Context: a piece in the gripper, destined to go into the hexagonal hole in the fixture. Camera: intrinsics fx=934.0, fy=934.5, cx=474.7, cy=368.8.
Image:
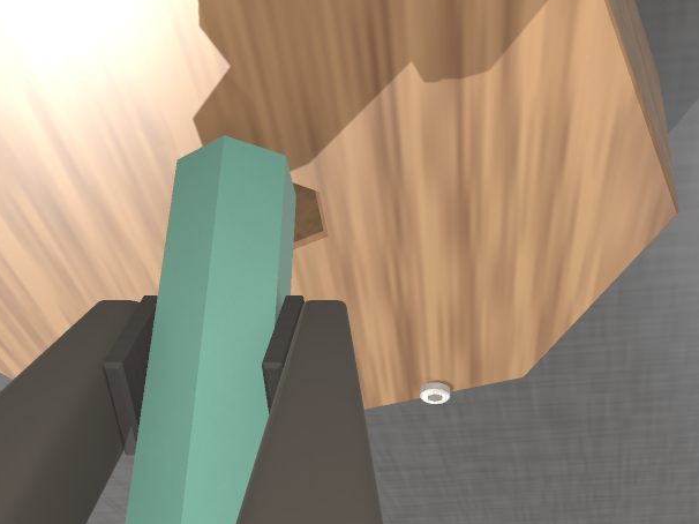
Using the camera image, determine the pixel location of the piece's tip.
(238, 178)

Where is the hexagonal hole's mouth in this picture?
(263, 214)

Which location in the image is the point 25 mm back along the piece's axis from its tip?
(223, 326)

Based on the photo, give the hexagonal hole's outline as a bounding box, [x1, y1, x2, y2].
[202, 174, 322, 251]

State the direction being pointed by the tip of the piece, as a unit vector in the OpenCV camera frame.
[-0.05, -0.86, 0.50]

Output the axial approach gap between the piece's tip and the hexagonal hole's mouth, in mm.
4.4

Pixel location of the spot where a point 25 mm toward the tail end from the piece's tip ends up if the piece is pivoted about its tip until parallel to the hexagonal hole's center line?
(215, 326)

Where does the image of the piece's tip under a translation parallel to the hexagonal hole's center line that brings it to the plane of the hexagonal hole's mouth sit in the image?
(241, 155)

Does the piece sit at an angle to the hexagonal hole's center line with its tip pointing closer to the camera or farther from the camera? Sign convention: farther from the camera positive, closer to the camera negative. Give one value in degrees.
1

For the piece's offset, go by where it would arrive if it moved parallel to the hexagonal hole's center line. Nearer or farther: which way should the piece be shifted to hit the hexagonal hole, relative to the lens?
Farther

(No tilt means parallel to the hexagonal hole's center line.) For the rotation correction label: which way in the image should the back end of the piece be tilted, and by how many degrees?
Left, 2°

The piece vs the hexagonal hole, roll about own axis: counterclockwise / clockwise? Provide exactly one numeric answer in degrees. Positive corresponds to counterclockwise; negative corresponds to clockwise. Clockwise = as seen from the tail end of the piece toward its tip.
0

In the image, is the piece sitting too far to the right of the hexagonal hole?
No

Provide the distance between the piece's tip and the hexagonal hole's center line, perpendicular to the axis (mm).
13.4
